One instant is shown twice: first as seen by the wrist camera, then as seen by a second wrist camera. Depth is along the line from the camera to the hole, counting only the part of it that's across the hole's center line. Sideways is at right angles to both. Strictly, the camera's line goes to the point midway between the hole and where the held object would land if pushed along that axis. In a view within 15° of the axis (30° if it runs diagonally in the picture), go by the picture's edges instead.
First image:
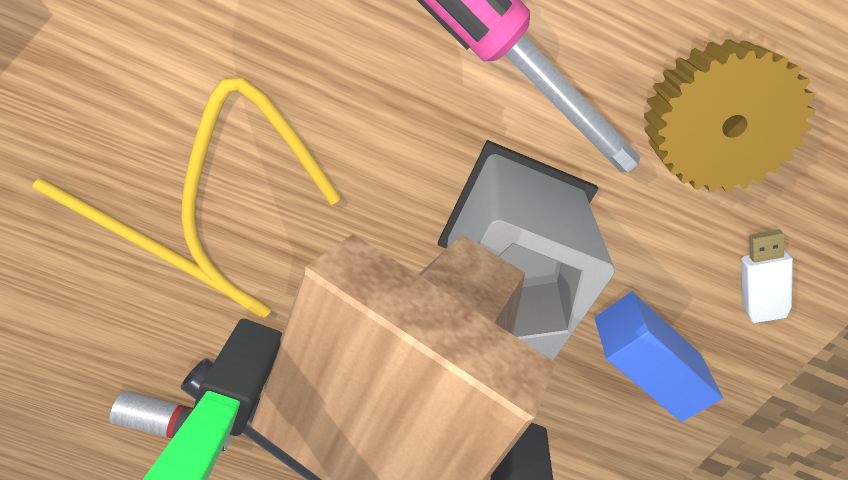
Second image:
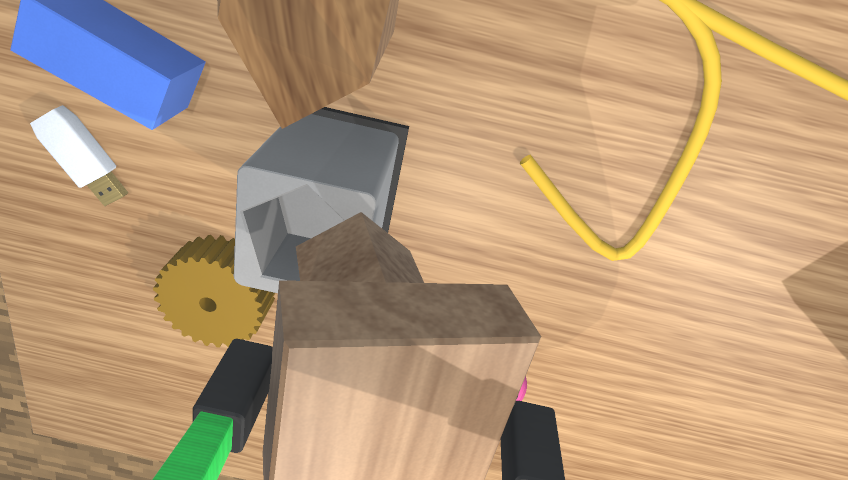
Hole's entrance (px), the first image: [523, 297]
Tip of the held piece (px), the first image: [472, 290]
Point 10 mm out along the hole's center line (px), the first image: [526, 315]
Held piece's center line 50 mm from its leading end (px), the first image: [406, 376]
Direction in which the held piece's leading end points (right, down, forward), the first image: [0.41, -0.36, 0.84]
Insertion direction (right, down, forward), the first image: [0.09, -0.50, 0.86]
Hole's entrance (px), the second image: [300, 242]
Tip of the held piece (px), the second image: [352, 264]
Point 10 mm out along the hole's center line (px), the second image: [292, 258]
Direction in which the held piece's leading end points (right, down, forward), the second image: [-0.26, -0.52, 0.81]
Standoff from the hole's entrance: 6.7 mm
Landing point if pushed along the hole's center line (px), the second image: [356, 253]
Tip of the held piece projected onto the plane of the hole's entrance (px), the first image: [472, 278]
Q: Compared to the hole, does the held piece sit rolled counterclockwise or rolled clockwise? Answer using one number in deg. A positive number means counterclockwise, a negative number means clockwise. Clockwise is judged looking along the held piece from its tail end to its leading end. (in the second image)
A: -0.3
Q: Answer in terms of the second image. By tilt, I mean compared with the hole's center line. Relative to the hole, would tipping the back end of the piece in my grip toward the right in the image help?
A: No
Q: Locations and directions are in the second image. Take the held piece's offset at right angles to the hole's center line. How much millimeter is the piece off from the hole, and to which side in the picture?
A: 18.4 mm to the right
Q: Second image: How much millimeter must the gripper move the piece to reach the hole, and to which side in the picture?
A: 18.4 mm to the left
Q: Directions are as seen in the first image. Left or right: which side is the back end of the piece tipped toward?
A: Left
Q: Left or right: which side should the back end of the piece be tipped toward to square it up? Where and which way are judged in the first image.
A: Right
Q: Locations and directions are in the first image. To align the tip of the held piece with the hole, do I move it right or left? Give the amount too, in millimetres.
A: Right, 17.0 mm
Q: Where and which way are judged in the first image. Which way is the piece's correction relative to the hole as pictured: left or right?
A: Right
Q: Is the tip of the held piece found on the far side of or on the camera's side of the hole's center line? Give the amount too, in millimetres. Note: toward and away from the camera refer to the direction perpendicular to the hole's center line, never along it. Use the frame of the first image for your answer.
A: Camera's side, 8.6 mm
